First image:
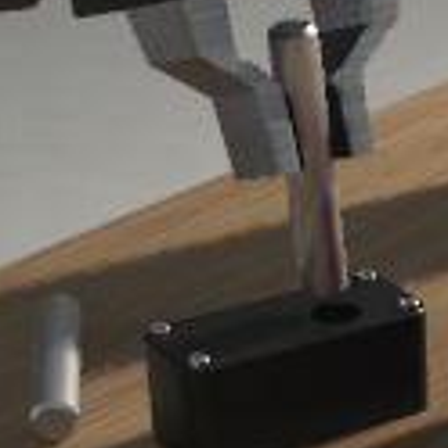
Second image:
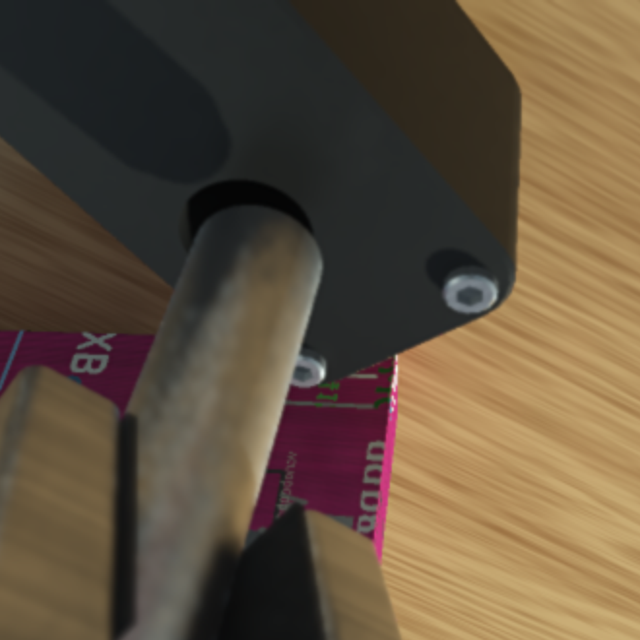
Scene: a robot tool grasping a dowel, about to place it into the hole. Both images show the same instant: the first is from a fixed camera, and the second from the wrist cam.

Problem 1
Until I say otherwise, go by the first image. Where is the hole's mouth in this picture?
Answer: [334, 312]

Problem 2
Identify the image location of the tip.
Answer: [325, 291]

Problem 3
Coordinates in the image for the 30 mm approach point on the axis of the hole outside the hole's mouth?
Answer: [329, 216]

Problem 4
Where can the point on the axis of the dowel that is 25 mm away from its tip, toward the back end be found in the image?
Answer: [315, 213]

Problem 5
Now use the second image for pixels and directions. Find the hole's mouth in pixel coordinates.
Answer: [245, 234]

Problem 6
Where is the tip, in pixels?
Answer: [260, 249]

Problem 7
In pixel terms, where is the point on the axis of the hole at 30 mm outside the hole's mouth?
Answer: [193, 441]

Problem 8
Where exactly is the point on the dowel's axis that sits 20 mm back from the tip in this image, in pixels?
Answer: [215, 380]

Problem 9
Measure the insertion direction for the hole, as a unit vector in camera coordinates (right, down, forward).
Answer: [0.22, -0.79, 0.57]

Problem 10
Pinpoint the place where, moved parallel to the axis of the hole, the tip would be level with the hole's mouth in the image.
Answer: [268, 215]

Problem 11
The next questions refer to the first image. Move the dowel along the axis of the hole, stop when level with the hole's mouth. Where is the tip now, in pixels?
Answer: [326, 308]

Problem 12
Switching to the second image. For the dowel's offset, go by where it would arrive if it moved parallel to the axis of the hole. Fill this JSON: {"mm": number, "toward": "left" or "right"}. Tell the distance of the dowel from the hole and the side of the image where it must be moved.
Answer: {"mm": 2.0, "toward": "left"}

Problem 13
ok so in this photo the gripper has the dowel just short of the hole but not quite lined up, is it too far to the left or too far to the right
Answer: too far to the right

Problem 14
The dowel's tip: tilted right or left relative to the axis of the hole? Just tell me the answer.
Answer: Right

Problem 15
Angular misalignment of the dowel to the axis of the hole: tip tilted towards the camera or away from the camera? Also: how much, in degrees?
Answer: 2° away

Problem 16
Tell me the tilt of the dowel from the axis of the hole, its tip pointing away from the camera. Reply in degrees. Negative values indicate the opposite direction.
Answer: 2

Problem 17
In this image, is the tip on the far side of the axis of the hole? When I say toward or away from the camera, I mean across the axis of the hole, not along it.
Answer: No

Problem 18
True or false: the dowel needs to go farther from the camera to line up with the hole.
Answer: True
